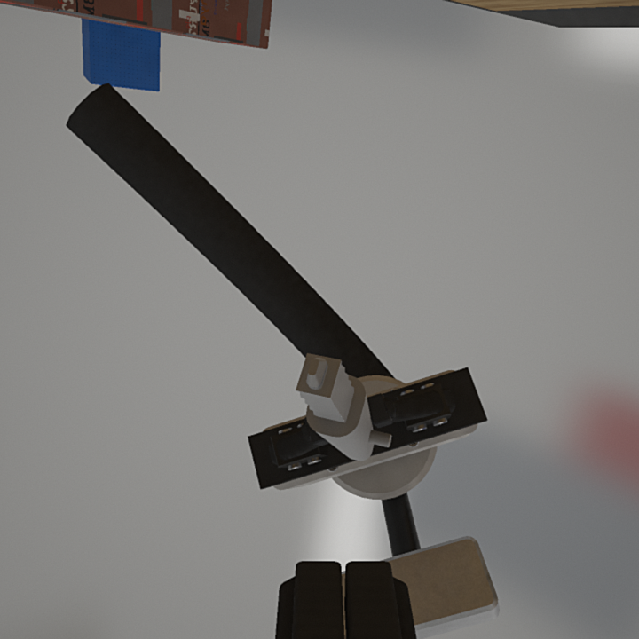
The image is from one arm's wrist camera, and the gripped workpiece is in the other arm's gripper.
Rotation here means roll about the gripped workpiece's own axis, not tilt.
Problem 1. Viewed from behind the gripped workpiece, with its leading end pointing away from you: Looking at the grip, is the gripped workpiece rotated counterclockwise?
Yes

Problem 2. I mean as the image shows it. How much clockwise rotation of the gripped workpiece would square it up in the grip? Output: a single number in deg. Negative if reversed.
-30

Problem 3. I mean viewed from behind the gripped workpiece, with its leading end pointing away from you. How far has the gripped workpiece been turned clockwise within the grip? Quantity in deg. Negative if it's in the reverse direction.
-30

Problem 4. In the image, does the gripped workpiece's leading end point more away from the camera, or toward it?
Toward

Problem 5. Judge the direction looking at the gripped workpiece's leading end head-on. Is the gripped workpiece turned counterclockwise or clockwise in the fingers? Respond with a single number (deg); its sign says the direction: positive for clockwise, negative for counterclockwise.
30
